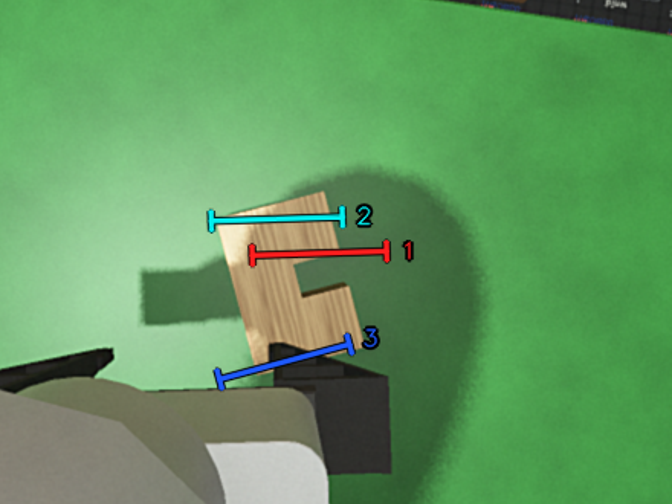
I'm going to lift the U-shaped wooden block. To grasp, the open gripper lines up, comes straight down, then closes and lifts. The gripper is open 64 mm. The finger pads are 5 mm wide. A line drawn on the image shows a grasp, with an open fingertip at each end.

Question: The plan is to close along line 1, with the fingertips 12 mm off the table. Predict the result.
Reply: A finger hits the U-shaped wooden block on the way in.
